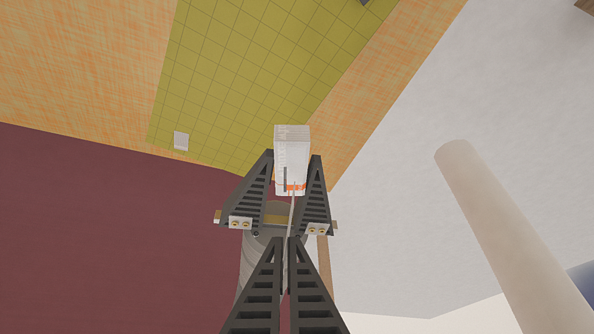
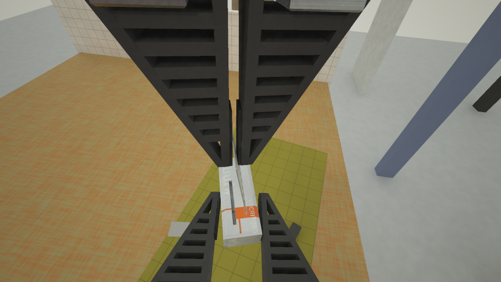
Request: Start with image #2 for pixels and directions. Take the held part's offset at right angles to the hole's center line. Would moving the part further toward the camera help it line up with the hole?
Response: Yes

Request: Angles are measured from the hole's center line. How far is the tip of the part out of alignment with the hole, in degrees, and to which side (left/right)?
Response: 7.2 degrees, right

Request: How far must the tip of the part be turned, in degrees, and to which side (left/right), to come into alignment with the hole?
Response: 7.2 degrees, left

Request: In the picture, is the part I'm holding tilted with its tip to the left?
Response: No

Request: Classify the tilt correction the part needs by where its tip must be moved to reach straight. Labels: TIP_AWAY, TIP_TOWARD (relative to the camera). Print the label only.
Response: TIP_TOWARD

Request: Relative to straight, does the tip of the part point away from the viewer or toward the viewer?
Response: away

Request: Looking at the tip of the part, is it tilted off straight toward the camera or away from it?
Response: Away

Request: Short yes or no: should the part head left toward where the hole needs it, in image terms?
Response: Yes

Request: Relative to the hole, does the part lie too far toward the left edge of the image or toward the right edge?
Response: It lies too far toward the right edge.
